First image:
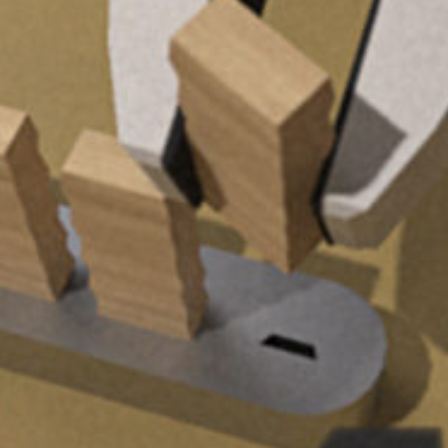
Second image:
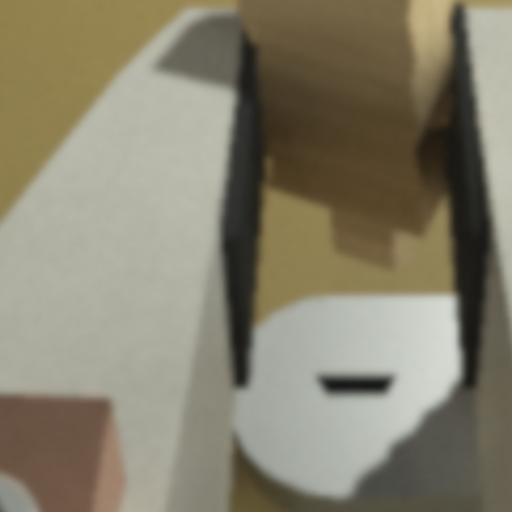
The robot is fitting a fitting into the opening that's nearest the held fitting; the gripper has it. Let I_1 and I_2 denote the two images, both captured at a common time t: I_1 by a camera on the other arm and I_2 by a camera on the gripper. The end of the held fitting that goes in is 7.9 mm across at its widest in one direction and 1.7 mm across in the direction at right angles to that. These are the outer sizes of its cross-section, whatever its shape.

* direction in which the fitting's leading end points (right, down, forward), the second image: [0.06, 0.70, 0.71]
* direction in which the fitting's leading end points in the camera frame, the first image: [-0.04, 0.27, 0.96]
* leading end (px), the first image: [269, 252]
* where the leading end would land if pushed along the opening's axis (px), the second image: [366, 358]
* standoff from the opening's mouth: 26.3 mm
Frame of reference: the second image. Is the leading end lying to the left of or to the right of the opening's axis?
right
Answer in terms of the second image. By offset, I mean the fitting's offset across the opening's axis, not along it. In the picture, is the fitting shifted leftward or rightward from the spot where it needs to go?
It's shifted rightward.
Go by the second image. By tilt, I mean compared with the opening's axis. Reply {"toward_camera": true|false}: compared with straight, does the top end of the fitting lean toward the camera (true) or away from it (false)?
{"toward_camera": false}
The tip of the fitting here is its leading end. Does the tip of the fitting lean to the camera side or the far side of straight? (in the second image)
It leans to the camera side, by 11°.
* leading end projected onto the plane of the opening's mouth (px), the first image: [276, 360]
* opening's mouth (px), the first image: [290, 345]
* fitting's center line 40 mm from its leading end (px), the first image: [251, 73]
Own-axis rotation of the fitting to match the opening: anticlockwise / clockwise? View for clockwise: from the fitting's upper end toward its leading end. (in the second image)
anticlockwise
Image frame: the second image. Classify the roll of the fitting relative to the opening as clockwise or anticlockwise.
clockwise
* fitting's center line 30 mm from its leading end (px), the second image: [347, 20]
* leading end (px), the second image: [368, 255]
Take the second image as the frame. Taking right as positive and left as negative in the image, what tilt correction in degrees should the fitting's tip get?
-3°
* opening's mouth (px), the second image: [356, 384]
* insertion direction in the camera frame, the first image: [-0.04, 0.45, 0.89]
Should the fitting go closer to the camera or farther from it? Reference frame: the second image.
Closer
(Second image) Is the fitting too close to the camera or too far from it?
Too far
